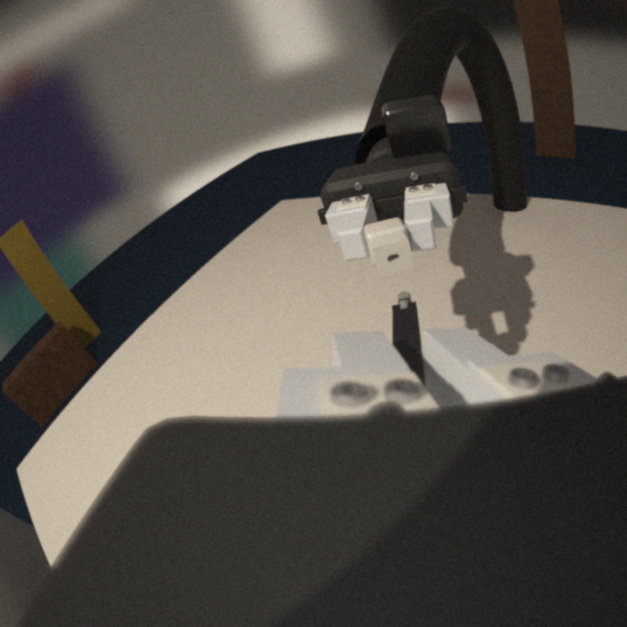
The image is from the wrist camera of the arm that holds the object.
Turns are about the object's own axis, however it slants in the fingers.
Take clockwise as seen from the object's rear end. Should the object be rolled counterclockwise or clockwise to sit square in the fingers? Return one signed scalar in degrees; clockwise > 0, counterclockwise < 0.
18

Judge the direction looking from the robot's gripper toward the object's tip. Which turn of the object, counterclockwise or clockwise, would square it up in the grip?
clockwise
